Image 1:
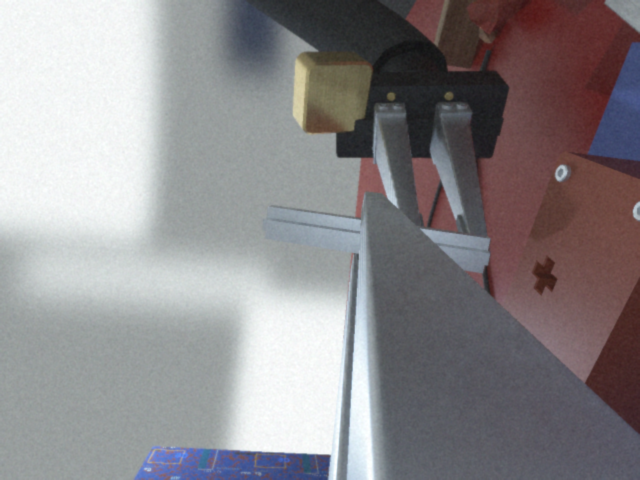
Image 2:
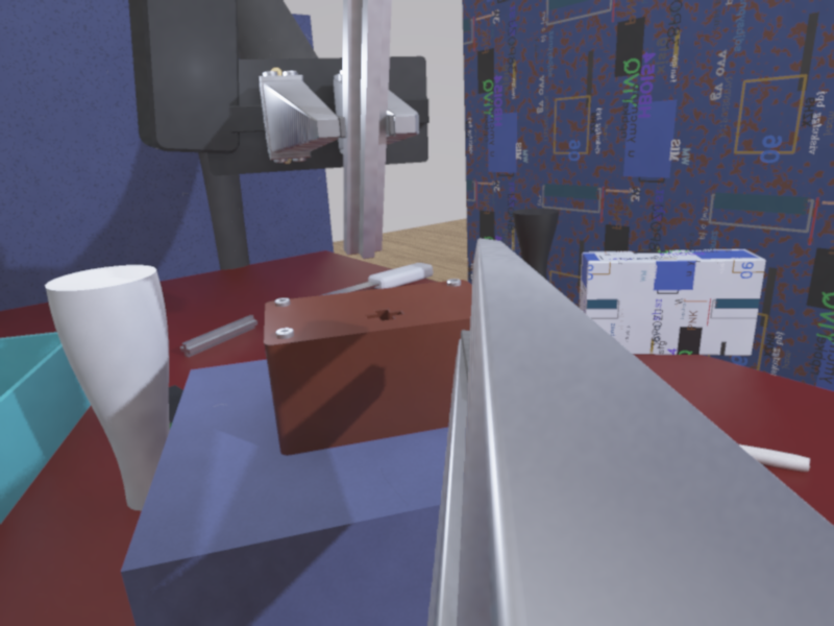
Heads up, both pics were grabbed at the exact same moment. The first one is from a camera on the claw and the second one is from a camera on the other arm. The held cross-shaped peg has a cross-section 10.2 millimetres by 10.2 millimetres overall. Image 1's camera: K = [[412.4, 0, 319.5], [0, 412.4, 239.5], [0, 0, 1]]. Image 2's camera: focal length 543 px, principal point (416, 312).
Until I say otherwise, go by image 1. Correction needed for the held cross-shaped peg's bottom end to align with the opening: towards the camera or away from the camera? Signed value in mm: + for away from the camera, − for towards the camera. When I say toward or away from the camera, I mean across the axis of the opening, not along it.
2.2
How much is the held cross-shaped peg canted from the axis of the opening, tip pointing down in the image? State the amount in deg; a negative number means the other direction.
3
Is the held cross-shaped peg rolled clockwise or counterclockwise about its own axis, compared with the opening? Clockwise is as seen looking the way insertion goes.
Counterclockwise
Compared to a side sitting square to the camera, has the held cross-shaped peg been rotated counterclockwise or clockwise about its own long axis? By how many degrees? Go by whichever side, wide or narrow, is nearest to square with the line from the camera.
Clockwise, 13°
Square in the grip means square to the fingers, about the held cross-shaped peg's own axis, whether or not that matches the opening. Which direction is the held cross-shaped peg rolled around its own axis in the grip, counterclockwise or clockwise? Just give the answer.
Counterclockwise
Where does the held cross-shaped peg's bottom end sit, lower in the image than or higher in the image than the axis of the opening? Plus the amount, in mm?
Higher, 4.4 mm
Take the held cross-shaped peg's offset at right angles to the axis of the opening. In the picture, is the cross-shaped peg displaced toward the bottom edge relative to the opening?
No
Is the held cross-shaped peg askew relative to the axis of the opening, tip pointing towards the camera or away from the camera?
Towards
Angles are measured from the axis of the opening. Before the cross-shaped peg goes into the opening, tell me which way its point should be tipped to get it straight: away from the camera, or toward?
Away
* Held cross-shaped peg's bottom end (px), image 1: (486, 254)
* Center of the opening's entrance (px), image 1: (543, 275)
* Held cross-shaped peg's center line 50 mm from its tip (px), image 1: (314, 228)
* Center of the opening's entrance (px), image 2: (384, 314)
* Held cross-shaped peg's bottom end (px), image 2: (362, 251)
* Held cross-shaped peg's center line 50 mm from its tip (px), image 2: (366, 55)
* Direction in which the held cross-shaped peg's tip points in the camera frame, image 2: [-0.07, 0.84, 0.53]
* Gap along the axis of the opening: 19.2 mm
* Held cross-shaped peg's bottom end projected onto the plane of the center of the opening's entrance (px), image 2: (368, 316)
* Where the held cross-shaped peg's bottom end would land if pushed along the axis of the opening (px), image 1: (550, 261)
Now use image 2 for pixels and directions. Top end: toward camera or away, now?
toward
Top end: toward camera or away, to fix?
away
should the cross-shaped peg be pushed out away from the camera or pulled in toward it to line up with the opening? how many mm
pushed out away from the camera, 0.7 mm
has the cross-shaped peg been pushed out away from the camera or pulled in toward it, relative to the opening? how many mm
pulled in toward the camera, 0.7 mm
